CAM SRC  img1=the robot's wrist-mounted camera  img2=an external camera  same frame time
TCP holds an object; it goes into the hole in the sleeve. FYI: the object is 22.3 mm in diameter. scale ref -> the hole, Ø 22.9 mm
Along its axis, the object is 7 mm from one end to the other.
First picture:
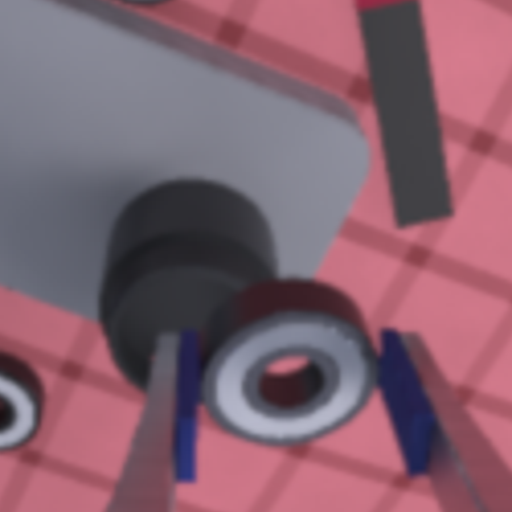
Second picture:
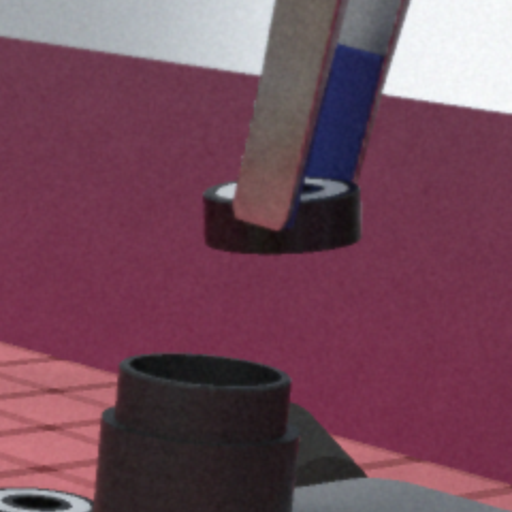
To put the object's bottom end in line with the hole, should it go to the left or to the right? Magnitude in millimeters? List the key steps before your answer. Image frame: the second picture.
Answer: Leading end at (282, 239), hole at (205, 370)
Gap along the axis ≈ 22.8 mm
Pushed straight in, it lands at (266, 396)
Its miss has a component of 63.7 px to the right
Scale that way ≈ 6.83 px/mm
Offset = 63.7 / 6.83 = 9.3 mm
Answer: 9.3 mm left
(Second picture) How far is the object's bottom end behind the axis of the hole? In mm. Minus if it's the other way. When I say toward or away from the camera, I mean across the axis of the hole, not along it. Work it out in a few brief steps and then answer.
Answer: The second picture: leading end at (282, 239), hole at (205, 370)
The first picture: leading end at (283, 347), hole at (190, 340)
Let g be the gap along the axis, d the offset away from the second picture's camera, and s the offset to the right in the second picture
s ≈ 9.3 mm
In the second picture it looks 19.4 mm out along the axis: 0.98 g + 0.19 d = 19.4
In the first picture it looks 11.8 mm across the axis (right is positive): -0.95 d - 0.33 s = 11.8
Solving: g = 22.8 mm, d = -15.7 mm
Answer: -15.7
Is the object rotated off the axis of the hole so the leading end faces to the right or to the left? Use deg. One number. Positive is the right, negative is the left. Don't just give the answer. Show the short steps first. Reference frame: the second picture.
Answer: Leading end at (282, 239)
10 mm back along its center line: (281, 169)
If it were straight, that would be at (289, 169)
The difference has a component of 8.7 px to the left
At about 7.1 px/mm, that's 8.7 / 7.1 = 1.2 mm
Its rear end leans asin(1.2 / 10) = 7° that way, so its leading end points to the right
Answer: 7
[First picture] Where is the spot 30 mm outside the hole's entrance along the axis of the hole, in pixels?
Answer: (189, 466)
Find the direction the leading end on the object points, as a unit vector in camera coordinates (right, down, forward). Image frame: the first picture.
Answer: [-0.08, -0.41, 0.91]
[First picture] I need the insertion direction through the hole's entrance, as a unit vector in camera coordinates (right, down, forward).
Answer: [-0.01, -0.31, 0.95]
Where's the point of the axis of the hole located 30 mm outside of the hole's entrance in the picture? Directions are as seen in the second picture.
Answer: (224, 169)
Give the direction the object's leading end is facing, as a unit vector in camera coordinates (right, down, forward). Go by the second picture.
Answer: [0.04, 0.95, 0.29]
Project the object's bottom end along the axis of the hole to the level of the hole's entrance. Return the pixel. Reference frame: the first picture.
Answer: (271, 262)
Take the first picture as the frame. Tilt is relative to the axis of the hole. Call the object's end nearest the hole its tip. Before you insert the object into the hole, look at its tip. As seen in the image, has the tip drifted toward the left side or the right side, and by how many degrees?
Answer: The left side, 4 degrees
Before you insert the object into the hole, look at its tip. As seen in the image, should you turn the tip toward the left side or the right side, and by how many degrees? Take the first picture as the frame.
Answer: The right side, 4 degrees
